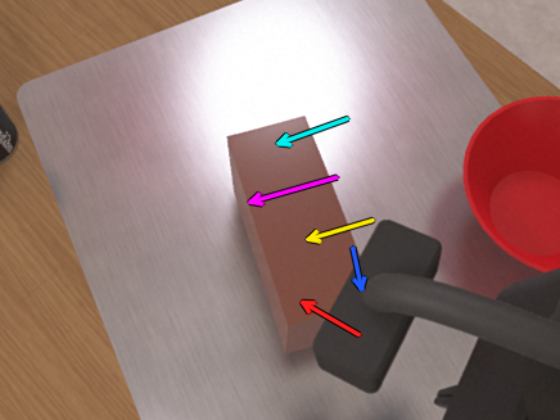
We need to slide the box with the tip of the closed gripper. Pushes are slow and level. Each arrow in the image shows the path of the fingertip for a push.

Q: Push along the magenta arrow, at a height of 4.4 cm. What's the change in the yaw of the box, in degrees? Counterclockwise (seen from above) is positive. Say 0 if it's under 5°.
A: 37
